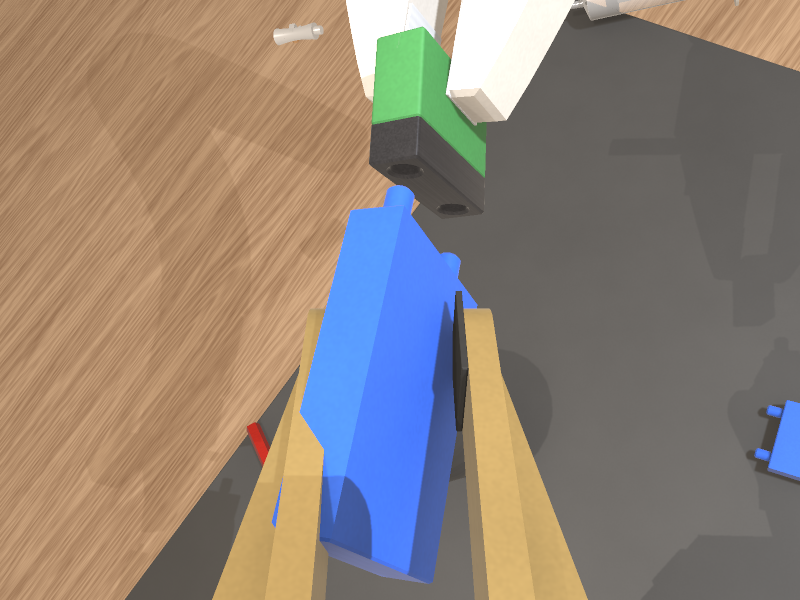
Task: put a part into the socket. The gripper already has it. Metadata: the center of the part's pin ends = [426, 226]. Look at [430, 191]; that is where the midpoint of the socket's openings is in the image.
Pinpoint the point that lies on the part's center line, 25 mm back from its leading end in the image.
[397, 368]
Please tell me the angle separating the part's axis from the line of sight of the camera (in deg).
59°
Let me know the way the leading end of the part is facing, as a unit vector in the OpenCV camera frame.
[0.19, -0.89, 0.42]
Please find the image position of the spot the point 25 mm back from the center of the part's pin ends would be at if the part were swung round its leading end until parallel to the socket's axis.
[419, 379]
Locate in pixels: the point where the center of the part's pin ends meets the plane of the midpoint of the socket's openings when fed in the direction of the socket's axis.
[429, 165]
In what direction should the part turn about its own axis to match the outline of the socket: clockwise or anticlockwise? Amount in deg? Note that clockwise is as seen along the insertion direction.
anticlockwise, 2°
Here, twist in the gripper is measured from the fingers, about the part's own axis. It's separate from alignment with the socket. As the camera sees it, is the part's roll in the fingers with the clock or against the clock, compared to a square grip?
against the clock
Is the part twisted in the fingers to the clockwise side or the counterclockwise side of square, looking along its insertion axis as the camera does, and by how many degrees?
the counterclockwise side, 25 degrees
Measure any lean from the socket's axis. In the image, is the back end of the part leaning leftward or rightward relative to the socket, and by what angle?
Leftward, 8°
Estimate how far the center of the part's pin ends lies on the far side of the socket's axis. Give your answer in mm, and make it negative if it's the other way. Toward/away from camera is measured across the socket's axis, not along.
-12.0
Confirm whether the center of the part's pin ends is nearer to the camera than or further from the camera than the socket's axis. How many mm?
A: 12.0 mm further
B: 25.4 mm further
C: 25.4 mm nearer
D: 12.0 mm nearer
D
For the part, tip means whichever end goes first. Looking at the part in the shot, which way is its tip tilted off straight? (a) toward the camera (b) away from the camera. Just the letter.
b
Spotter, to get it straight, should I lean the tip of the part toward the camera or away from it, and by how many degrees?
Toward the camera, 12°
